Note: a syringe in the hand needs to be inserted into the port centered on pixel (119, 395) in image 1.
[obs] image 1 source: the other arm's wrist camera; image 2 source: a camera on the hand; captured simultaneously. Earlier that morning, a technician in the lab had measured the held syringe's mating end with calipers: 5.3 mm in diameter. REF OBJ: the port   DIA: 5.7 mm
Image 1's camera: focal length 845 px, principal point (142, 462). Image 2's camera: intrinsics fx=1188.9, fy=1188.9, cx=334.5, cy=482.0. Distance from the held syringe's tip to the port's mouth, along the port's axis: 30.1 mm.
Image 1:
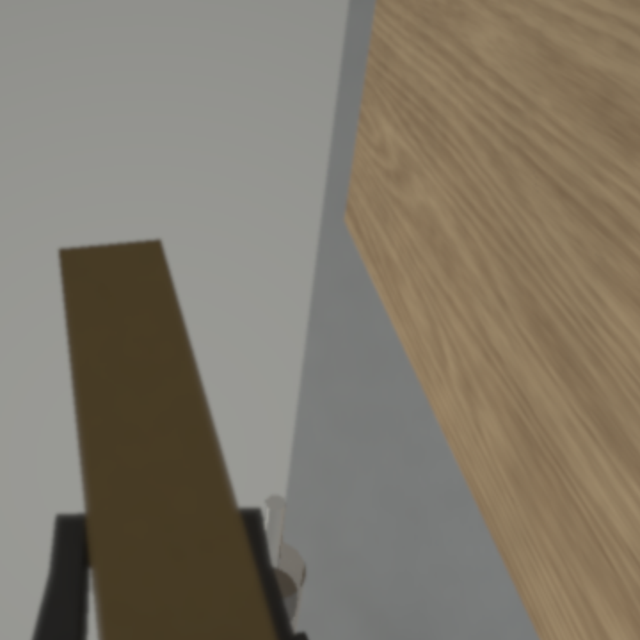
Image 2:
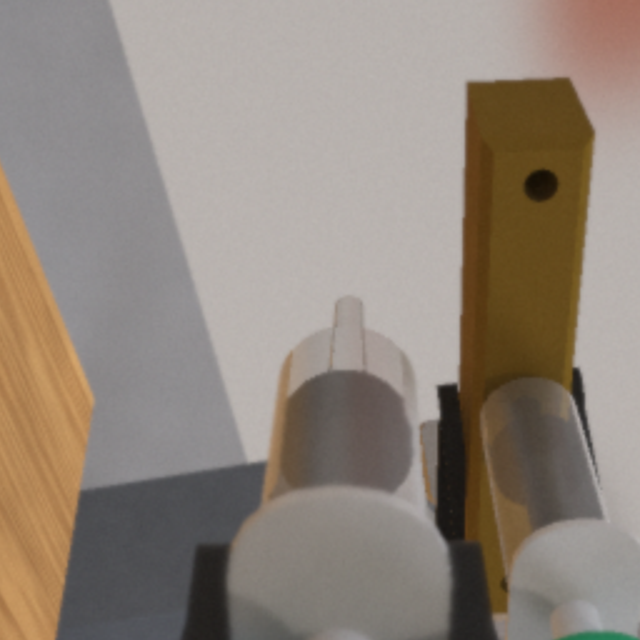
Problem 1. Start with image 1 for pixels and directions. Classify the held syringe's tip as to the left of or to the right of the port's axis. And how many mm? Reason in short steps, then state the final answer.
Tip at (275, 502), port at (119, 395)
Gap along the axis ≈ 30.1 mm
Pushed straight in, it lands at (286, 392)
Its miss has a component of 167.8 px to the right
Scale that way ≈ 5.22 px/mm
Offset = 167.8 / 5.22 = 32.1 mm
Final answer: 32.1 mm right

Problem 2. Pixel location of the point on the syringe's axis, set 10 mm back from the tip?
(272, 530)

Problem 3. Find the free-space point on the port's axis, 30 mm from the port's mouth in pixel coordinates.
(126, 503)

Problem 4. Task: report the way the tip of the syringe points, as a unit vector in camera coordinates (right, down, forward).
[-0.05, -0.67, -0.74]

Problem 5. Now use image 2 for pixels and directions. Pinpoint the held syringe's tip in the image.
(349, 308)

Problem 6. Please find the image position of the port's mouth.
(540, 185)

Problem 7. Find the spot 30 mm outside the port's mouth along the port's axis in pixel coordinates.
(569, 271)

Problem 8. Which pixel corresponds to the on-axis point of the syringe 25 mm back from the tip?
(347, 388)

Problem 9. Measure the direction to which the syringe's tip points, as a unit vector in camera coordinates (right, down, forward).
[0.02, -0.54, 0.84]

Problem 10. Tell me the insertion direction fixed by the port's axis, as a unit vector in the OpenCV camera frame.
[0.00, -0.61, 0.79]

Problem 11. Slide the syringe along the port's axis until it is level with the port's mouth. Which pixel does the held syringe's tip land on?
(347, 219)
